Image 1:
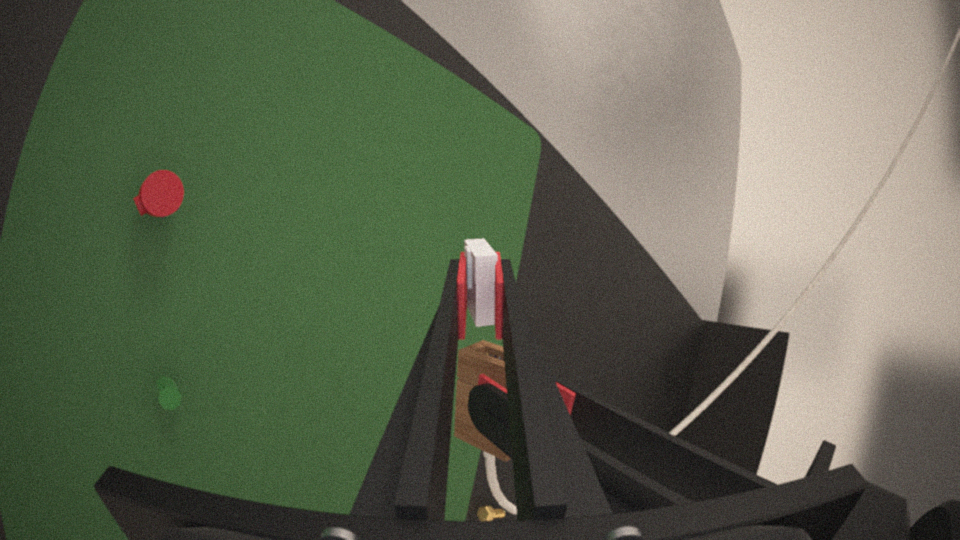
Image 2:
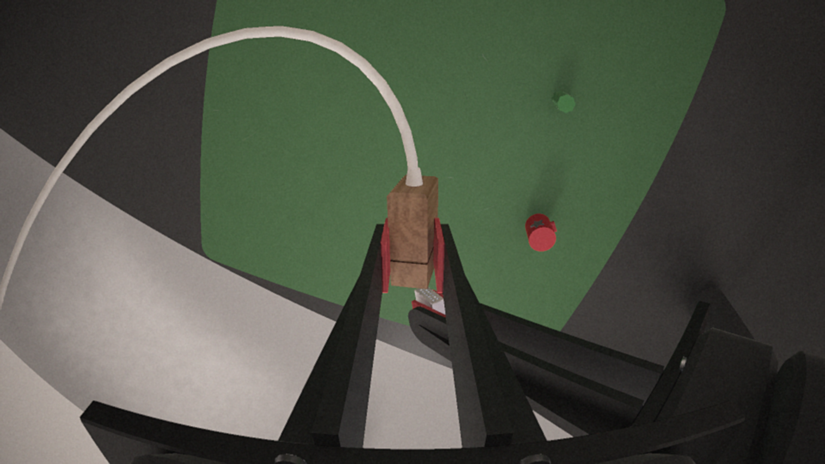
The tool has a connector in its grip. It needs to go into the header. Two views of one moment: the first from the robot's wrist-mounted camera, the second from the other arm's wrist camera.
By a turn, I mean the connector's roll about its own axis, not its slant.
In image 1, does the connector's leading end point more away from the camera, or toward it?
Away
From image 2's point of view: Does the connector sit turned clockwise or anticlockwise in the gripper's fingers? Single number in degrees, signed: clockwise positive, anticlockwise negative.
12.4
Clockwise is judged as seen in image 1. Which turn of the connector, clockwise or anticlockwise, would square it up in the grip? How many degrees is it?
Clockwise, 12.4°
